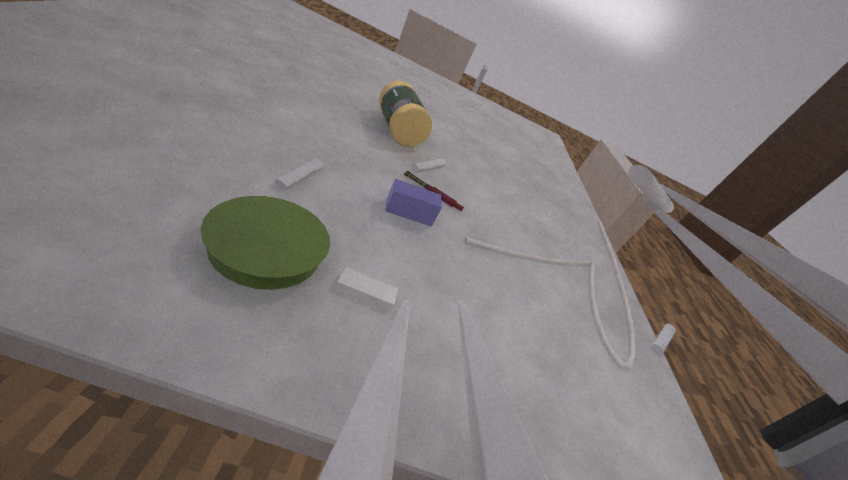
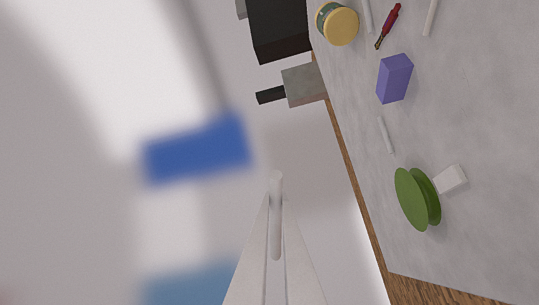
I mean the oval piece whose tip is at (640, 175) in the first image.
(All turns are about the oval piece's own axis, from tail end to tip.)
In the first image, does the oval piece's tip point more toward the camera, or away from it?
Toward

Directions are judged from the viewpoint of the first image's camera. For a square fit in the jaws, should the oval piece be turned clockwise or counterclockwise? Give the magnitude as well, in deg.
Counterclockwise, 5°

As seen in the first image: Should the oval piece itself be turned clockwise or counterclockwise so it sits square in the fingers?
Counterclockwise
